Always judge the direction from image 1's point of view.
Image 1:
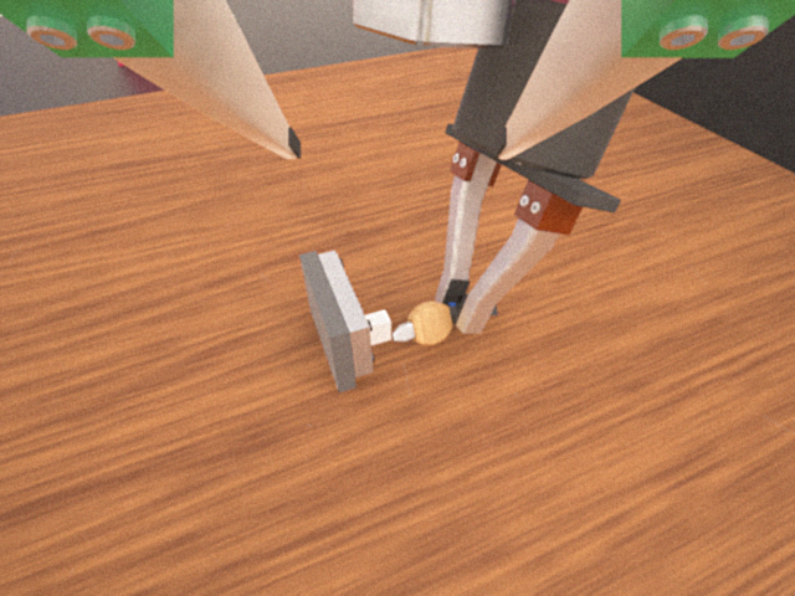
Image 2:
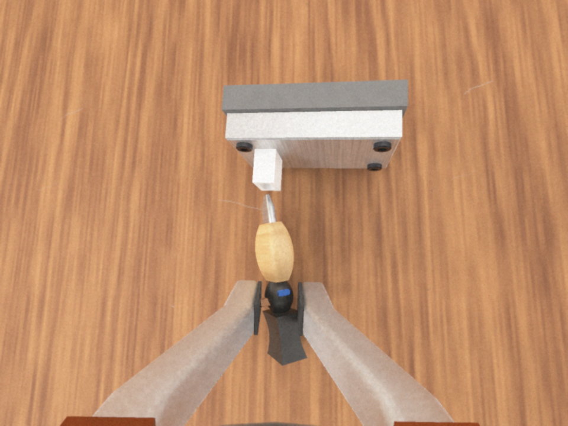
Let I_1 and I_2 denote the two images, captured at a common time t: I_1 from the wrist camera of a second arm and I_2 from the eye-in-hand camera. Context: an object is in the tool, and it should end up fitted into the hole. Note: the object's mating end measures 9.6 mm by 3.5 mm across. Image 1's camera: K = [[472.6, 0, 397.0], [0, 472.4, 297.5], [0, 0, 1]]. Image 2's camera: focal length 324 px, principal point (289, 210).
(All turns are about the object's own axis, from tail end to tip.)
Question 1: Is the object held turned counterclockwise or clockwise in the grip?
Counterclockwise

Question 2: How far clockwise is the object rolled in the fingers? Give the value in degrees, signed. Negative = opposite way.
-22
